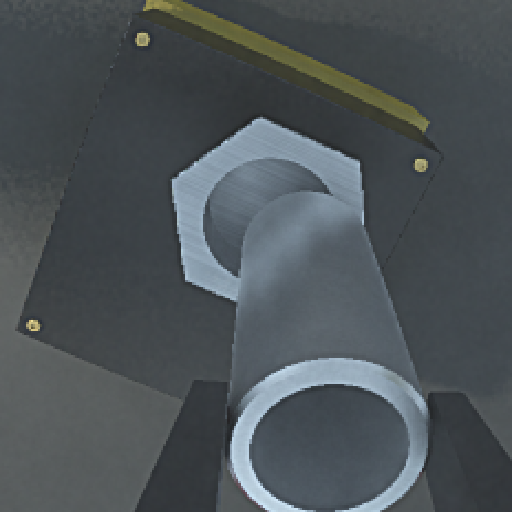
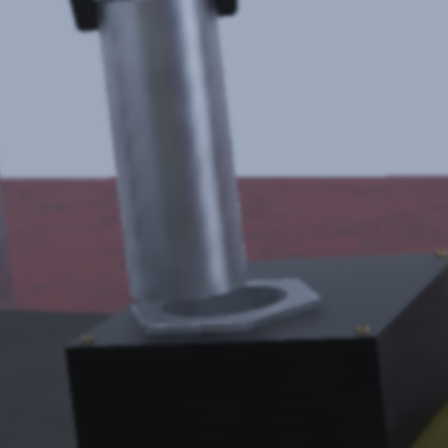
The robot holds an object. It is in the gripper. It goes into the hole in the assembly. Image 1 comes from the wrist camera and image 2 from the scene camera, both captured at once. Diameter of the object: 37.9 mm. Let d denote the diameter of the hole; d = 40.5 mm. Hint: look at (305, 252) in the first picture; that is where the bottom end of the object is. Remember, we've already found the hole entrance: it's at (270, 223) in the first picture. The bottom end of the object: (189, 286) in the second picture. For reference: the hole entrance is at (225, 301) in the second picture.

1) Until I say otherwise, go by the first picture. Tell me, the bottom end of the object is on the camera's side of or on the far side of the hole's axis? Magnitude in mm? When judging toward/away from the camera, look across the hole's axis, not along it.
8.1 mm to the far side
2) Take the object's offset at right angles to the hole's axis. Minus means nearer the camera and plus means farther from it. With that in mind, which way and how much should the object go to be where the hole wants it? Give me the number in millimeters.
-8.1 mm
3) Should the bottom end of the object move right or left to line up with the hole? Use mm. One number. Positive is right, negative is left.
-9.8
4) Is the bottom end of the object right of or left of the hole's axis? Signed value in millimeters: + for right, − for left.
9.8
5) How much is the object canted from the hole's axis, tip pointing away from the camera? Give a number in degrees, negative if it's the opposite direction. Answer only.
0.0
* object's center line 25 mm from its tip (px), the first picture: (310, 287)
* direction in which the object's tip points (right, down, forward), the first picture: [0.05, -0.37, 0.93]
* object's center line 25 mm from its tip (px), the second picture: (180, 211)
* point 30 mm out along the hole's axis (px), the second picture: (214, 209)
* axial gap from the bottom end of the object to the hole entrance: 4.6 mm
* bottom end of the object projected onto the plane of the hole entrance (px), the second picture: (191, 300)
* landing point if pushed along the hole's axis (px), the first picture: (305, 246)
